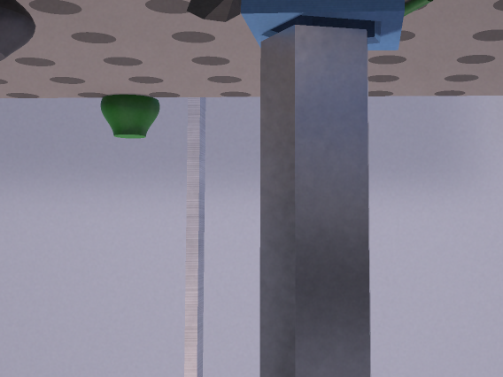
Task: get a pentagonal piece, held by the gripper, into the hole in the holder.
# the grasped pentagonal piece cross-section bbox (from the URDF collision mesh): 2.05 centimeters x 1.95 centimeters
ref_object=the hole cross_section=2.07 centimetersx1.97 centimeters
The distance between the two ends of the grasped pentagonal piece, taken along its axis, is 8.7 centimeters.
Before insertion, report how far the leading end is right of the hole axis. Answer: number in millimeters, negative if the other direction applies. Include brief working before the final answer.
Leading end at (319, 40), hole at (326, 33)
Gap along the axis ≈ 1.4 mm
Pushed straight in, it lands at (319, 32)
Its miss has a component of 7.4 px left
Scale that way ≈ 5.49 px/mm
Offset = 7.4 / 5.49 = 1.3 mm
Final answer: -1.3
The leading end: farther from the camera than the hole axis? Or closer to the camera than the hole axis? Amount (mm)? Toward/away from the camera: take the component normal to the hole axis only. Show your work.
Leading end at (319, 40), hole at (326, 33)
Gap along the axis ≈ 1.4 mm
Pushed straight in, it lands at (319, 32)
Its miss has a component of 0.9 px closer to the camera
Scale that way ≈ 1.5 px/mm
Offset = 0.9 / 1.5 = 0.6 mm
Final answer: closer, 0.6 mm
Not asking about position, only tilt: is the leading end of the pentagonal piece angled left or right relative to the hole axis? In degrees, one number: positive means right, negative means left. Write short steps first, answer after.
Leading end at (319, 40)
50 mm back along its center line: (320, 319)
If it were straight, that would be at (319, 319)
The difference has a component of 0.8 px right
At about 5.69 px/mm, that's 0.8 / 5.69 = 0.1 mm
Its tail end leans asin(0.1 / 50) = 0° that way
Final answer: 0
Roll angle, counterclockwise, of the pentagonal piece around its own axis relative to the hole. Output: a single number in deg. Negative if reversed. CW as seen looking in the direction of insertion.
1
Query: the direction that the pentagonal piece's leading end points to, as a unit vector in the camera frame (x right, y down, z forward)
[-0.01, -1.00, 0.09]
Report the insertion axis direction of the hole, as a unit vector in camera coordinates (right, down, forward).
[0.00, -1.00, 0.08]
